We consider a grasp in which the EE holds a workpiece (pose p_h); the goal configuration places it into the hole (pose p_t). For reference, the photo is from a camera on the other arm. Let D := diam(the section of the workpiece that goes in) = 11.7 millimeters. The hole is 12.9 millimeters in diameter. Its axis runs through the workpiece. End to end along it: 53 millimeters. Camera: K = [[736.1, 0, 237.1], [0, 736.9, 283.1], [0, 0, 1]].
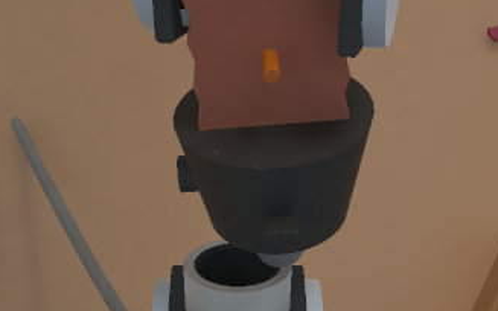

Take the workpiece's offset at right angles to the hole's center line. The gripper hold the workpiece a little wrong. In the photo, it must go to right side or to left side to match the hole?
Left side
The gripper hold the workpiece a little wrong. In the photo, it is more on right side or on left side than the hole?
Right side
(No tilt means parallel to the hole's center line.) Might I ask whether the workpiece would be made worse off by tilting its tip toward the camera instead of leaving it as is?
No
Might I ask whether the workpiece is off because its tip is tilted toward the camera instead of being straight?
No
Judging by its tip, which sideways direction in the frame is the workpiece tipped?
Right
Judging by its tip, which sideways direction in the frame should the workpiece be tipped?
Left
